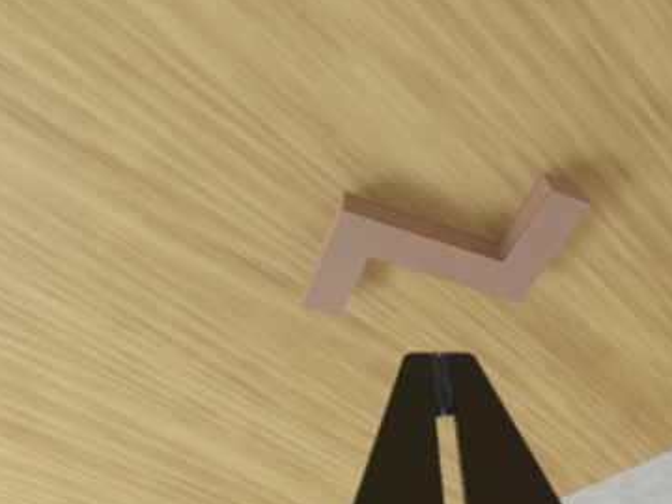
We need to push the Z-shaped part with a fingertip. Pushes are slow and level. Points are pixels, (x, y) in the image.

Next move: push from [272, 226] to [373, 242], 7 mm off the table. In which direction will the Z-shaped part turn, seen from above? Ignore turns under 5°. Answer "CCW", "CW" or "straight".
straight

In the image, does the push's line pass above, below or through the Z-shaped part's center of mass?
Through it

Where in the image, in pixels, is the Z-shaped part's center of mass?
[434, 249]

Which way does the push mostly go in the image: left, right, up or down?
right
